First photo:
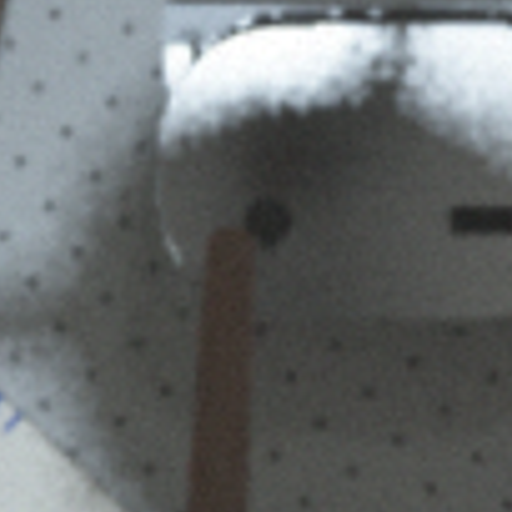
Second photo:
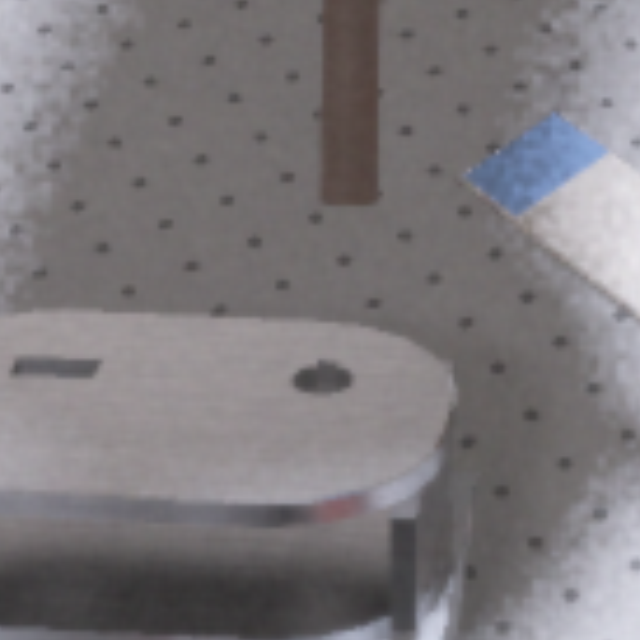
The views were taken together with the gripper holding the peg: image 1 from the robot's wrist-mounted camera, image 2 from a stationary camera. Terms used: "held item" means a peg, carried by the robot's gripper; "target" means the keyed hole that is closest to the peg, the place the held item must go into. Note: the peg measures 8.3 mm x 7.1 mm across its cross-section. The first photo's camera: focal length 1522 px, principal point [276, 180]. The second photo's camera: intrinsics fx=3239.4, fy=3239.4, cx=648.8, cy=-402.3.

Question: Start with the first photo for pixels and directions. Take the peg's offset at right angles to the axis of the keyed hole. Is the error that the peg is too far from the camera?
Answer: No
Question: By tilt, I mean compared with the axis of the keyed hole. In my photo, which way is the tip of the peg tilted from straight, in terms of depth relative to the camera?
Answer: Toward the camera
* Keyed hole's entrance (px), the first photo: [267, 221]
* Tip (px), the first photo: [230, 246]
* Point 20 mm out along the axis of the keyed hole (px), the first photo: [260, 257]
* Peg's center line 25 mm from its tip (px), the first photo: [225, 357]
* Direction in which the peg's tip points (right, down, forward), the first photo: [0.00, -0.53, 0.85]
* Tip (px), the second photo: [349, 202]
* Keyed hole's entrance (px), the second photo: [322, 379]
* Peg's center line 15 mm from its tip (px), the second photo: [350, 79]
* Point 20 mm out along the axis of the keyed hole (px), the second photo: [321, 232]
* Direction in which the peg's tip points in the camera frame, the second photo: [0.00, 1.00, -0.09]
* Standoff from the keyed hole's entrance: 2.57 cm
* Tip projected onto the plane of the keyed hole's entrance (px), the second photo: [349, 393]
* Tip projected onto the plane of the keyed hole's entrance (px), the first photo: [242, 201]
